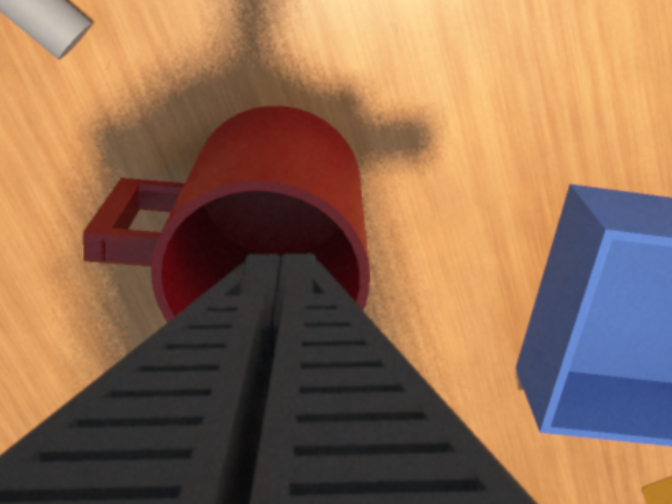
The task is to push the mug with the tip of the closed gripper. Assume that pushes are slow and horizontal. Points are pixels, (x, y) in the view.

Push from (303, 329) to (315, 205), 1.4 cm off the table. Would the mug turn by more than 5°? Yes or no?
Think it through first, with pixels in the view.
In the view, it goes mostly up.
The center of mass is at (256, 218). Projected to the push's height, it's at (261, 196).
The push's line passes right of the center of mass.
Pushing up, right of the center of mass, turns it counterclockwise.
Answer: Yes
